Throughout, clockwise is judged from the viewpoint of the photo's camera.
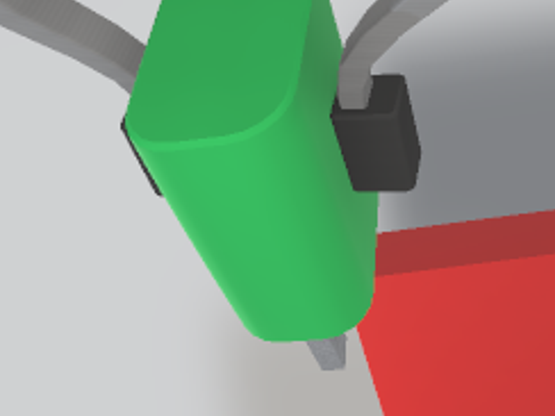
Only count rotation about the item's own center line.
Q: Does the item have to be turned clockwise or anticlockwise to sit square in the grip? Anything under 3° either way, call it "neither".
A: clockwise
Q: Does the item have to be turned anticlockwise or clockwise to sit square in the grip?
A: clockwise
